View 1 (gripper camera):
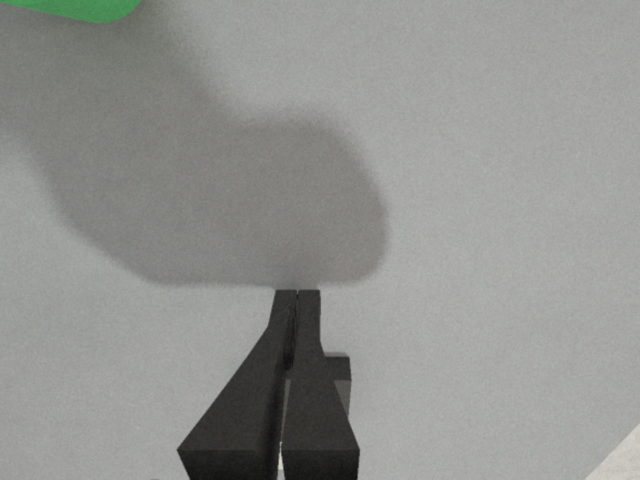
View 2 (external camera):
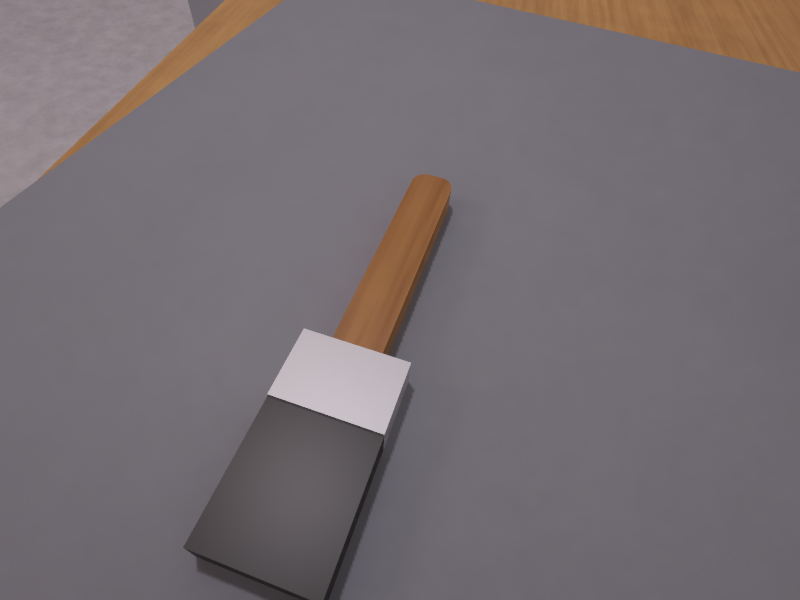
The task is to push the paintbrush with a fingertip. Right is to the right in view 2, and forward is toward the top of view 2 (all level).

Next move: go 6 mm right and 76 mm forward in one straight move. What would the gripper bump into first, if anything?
The paintbrush
